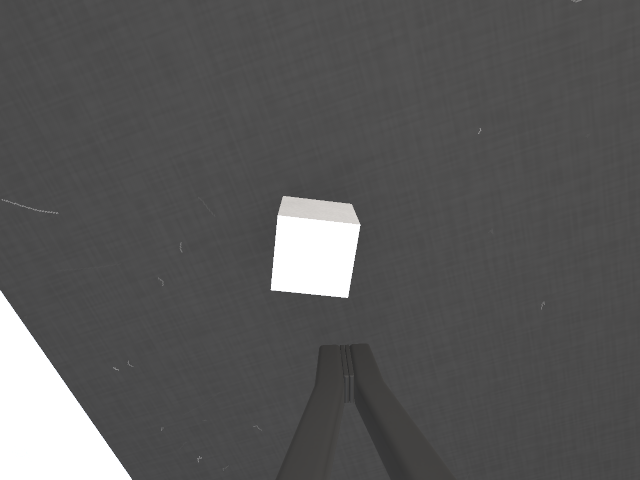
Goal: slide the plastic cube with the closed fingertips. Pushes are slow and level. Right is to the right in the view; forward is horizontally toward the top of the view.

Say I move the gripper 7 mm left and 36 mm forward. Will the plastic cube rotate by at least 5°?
Yes

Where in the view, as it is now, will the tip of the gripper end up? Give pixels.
[327, 269]
